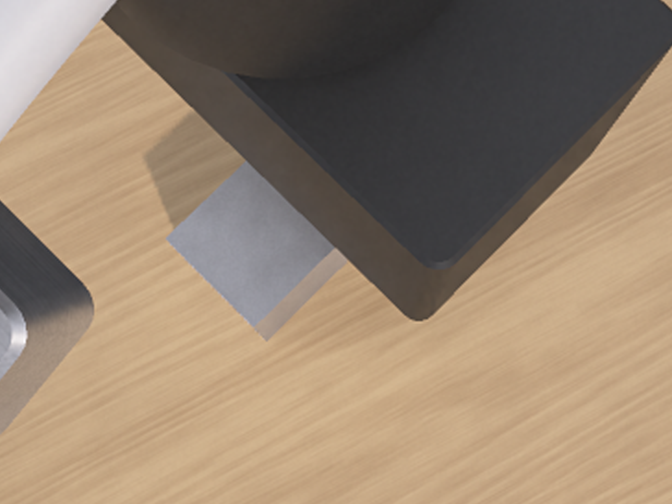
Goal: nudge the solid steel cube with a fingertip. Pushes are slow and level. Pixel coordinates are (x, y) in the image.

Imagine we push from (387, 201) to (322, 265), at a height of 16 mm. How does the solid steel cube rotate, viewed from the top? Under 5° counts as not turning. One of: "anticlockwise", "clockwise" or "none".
clockwise
